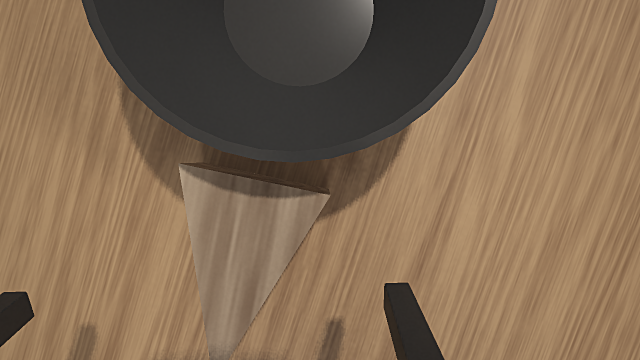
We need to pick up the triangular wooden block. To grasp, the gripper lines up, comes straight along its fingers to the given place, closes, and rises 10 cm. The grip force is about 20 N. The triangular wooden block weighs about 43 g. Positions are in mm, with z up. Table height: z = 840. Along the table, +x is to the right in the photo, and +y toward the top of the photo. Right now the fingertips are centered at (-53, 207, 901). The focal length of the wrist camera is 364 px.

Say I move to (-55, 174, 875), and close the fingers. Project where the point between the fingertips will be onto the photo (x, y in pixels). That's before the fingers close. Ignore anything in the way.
(224, 358)

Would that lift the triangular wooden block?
No.

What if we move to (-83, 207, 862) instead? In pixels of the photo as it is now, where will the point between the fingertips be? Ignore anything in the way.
(162, 262)

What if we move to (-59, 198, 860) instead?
(223, 281)
